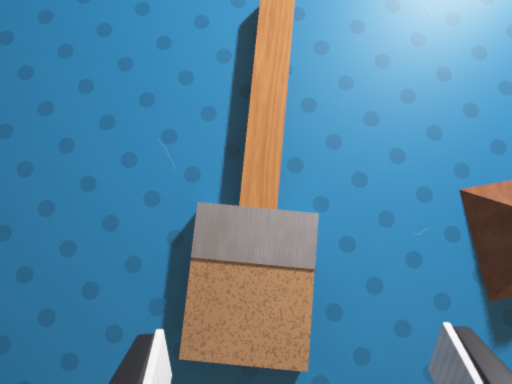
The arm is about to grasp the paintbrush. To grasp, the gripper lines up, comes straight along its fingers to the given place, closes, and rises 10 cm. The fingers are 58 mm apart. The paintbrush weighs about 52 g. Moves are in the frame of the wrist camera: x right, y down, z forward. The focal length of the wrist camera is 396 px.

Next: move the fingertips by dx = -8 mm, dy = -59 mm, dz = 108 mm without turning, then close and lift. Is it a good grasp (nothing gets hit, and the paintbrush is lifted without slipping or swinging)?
Yes.

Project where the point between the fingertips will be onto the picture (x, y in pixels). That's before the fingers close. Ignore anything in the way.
(260, 141)

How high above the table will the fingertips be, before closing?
12 mm
